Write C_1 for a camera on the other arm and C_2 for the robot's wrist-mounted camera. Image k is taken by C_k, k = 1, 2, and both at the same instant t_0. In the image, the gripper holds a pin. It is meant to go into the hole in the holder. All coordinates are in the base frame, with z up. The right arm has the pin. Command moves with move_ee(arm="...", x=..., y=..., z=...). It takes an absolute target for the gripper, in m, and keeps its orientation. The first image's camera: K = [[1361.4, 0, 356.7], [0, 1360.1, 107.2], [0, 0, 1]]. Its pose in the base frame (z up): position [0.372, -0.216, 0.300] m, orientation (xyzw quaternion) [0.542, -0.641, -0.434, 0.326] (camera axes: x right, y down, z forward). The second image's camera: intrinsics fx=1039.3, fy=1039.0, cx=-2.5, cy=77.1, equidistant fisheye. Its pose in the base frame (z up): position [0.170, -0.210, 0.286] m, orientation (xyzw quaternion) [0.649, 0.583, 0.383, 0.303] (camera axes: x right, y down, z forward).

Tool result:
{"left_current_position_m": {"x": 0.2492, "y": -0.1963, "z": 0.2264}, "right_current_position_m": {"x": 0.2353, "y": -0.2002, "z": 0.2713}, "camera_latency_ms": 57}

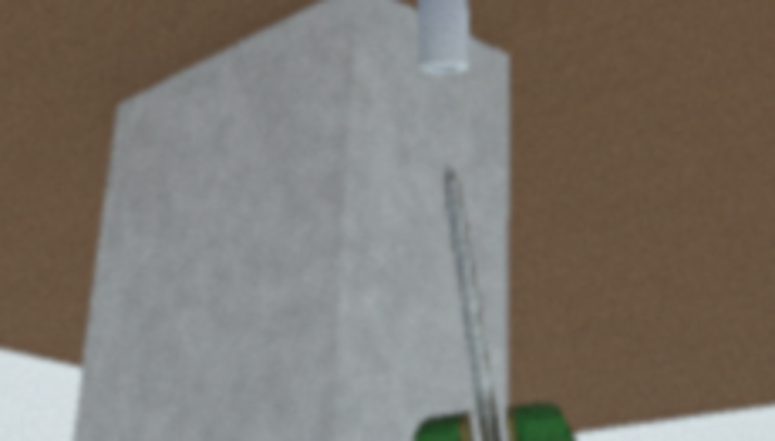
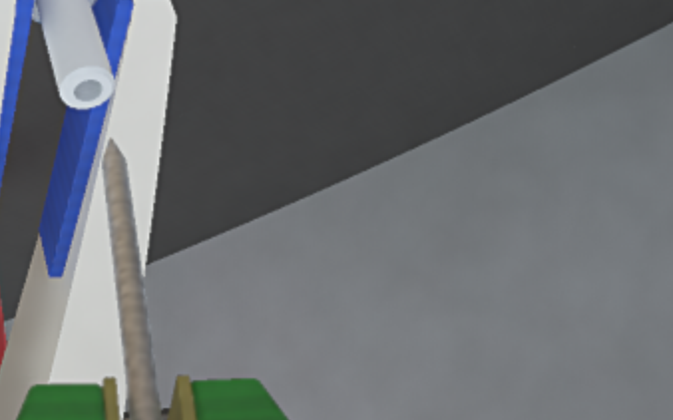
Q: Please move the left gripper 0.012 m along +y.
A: move_ee(arm="left", x=0.2492, y=-0.1843, z=0.2264)
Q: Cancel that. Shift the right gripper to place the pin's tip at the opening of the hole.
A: move_ee(arm="right", x=0.2407, y=-0.2003, z=0.2634)
